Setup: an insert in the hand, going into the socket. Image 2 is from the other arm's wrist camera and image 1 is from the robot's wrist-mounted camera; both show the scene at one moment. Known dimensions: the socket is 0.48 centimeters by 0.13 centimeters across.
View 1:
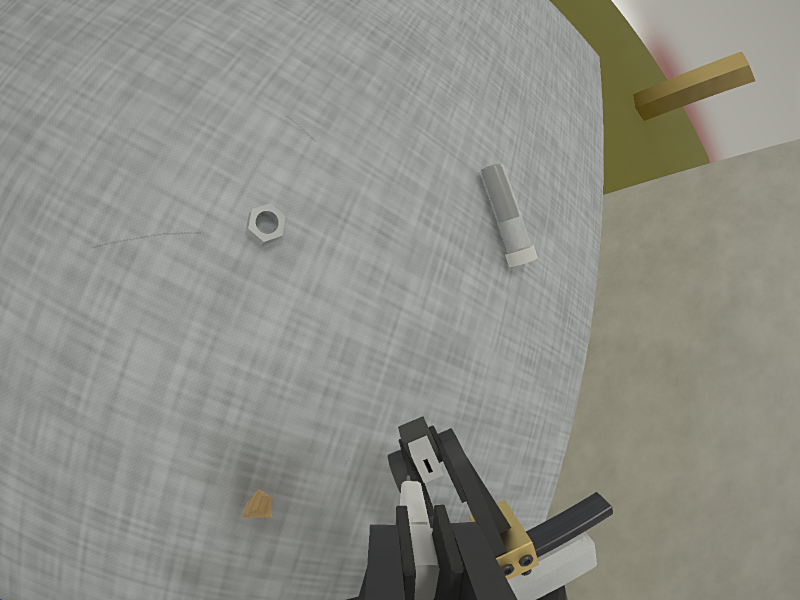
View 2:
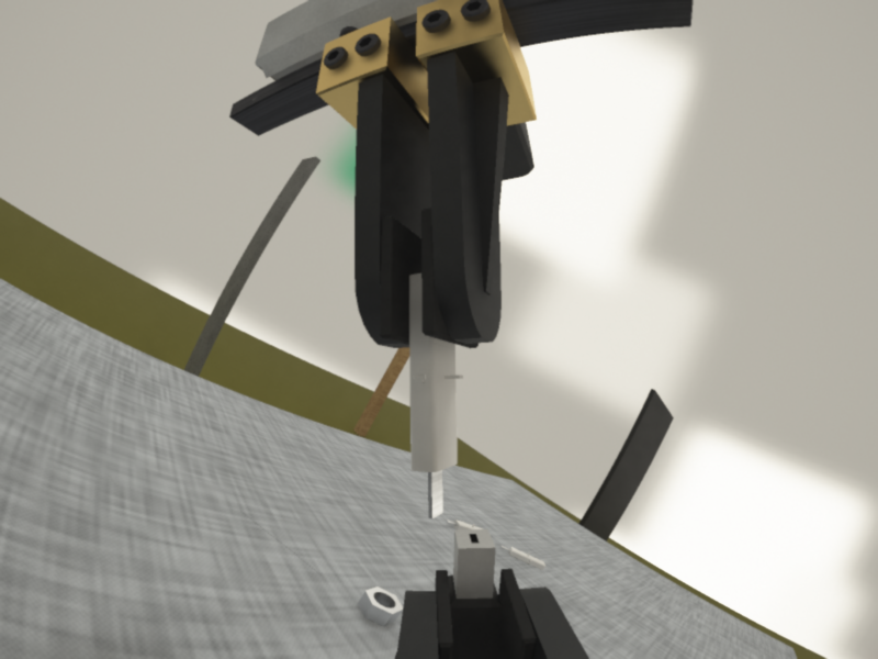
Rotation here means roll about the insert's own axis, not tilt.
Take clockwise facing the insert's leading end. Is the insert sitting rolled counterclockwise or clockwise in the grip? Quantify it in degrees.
counterclockwise, 2.7°
